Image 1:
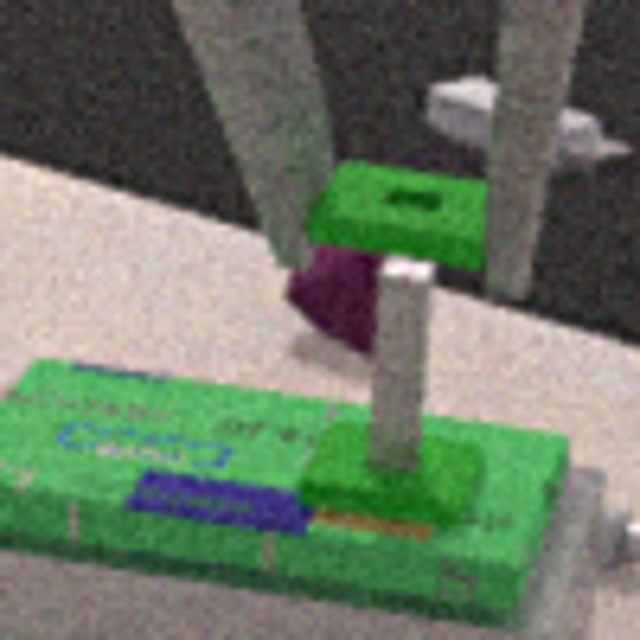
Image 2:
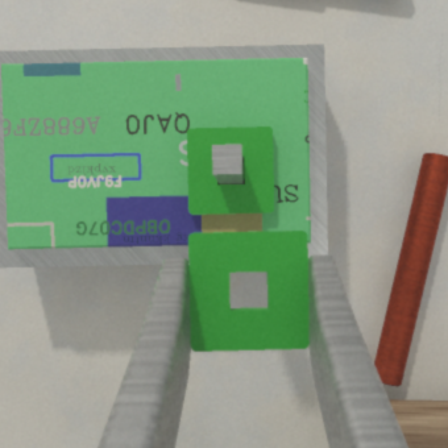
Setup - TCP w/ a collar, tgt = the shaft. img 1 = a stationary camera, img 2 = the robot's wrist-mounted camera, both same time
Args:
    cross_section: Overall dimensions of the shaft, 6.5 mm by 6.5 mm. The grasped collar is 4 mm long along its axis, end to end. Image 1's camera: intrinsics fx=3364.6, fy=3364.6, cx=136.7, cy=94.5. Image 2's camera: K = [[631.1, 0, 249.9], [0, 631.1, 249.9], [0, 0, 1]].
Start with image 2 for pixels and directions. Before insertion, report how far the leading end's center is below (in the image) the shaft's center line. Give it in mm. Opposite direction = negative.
+27
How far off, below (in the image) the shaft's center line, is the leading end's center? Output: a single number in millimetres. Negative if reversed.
+27
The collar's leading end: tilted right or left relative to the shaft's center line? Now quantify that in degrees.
2° left
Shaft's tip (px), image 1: (408,268)
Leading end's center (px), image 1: (409,228)
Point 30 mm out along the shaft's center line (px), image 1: (424,63)
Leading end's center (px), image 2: (248,289)
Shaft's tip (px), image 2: (227,159)
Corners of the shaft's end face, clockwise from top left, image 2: (212,144), (241,144), (242,173), (212,174)
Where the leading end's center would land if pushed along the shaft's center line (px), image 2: (248,282)
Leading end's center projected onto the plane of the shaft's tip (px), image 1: (401,337)
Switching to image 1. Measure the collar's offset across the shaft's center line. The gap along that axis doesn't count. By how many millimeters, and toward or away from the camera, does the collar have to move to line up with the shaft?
28 mm away from the camera.
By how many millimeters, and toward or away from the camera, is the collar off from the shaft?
28 mm toward the camera.
